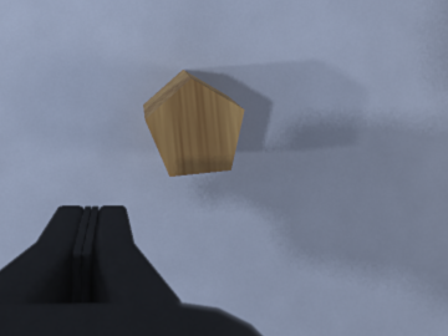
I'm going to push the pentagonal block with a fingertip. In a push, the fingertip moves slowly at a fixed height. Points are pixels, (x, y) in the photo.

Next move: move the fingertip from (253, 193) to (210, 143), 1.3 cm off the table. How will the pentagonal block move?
It slides along with almost no turn.
